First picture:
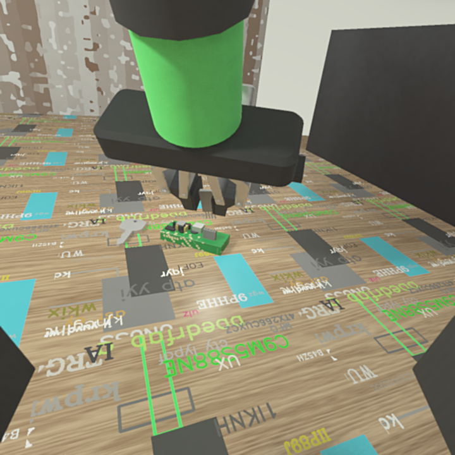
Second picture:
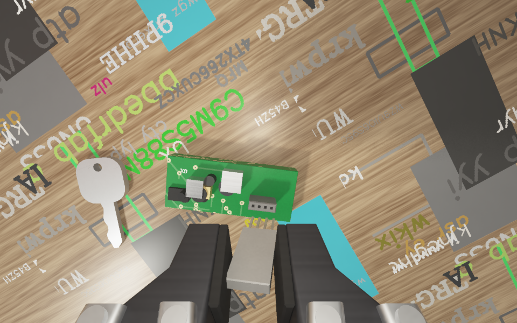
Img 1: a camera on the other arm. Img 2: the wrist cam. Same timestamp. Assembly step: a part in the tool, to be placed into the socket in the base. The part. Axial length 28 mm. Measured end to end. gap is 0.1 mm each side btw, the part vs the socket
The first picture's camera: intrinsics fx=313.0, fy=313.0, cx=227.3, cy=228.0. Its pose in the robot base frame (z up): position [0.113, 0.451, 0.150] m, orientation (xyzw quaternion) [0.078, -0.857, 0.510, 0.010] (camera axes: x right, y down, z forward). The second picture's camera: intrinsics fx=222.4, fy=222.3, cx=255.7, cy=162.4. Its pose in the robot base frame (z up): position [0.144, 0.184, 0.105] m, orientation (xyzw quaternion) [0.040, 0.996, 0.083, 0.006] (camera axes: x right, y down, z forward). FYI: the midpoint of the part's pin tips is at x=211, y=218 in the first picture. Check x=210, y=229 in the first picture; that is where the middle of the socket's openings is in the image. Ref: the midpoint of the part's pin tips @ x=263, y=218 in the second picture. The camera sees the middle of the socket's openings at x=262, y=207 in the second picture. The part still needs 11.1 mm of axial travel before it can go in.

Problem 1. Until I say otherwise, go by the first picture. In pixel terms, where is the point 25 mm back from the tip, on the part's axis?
x=206, y=193
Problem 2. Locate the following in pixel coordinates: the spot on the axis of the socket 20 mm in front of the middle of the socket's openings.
x=211, y=208
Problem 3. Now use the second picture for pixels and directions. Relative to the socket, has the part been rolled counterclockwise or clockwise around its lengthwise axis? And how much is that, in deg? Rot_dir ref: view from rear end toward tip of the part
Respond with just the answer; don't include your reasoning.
counterclockwise, 7°
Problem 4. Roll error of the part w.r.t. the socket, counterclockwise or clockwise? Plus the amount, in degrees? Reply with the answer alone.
counterclockwise, 7°
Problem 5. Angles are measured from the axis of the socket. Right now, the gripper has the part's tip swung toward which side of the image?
Right
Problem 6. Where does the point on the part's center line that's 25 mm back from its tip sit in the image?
x=249, y=276
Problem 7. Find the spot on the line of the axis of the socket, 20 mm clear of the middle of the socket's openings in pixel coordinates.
x=263, y=229
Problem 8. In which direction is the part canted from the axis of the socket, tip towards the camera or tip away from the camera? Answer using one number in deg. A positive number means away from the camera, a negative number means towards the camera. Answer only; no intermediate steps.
-12
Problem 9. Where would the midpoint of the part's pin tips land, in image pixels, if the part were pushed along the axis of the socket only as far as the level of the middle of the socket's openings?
x=262, y=207
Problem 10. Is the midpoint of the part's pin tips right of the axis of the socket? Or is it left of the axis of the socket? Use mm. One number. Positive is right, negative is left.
0
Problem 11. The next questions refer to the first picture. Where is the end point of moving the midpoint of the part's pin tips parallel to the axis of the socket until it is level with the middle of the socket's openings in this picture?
x=210, y=229
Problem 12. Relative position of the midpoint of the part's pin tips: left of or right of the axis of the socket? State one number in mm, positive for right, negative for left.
0
